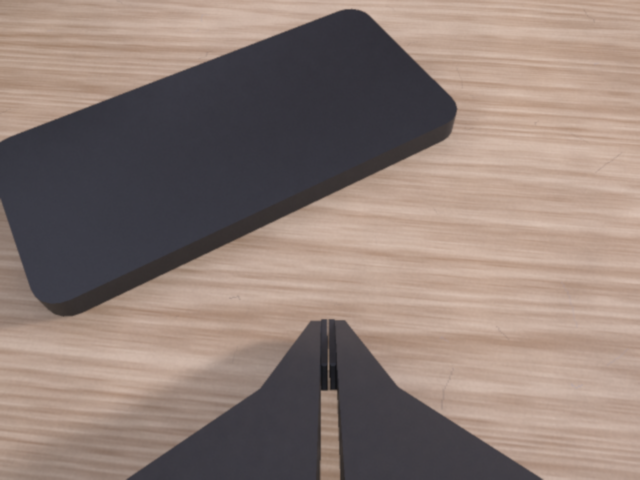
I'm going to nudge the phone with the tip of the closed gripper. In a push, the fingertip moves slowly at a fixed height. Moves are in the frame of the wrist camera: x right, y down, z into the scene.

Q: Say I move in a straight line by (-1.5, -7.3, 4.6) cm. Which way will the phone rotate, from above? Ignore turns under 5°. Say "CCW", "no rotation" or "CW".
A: CCW

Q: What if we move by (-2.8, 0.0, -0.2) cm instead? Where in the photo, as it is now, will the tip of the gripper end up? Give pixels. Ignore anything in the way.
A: (215, 331)

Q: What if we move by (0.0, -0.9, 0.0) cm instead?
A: (328, 295)

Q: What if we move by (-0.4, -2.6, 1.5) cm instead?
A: (312, 230)

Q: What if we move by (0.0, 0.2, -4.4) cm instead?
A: (331, 380)
